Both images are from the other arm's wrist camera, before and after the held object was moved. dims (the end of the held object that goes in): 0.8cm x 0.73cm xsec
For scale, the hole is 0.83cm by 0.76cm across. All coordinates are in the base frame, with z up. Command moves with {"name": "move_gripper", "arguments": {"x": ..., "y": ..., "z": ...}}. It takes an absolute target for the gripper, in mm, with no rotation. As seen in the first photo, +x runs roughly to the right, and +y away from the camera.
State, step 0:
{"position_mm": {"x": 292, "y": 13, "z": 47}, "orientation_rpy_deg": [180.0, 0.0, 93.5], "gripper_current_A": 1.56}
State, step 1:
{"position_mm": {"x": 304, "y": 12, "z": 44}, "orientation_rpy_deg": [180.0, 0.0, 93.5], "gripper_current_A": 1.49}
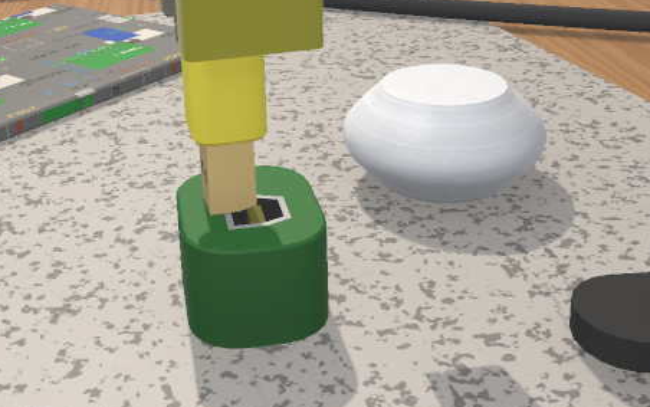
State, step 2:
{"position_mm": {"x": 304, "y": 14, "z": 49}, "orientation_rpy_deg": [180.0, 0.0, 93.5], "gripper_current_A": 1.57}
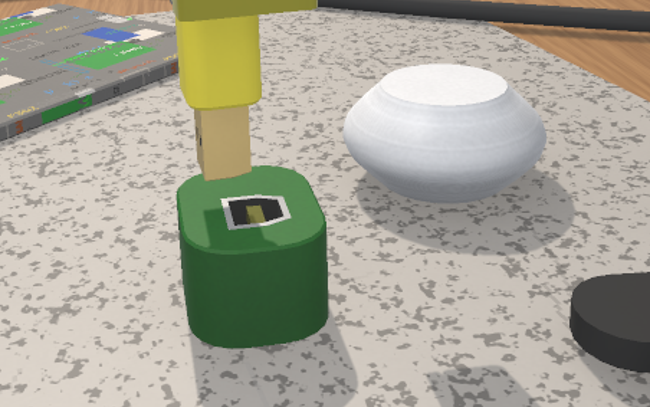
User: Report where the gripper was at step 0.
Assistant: {"x": 292, "y": 13, "z": 47}
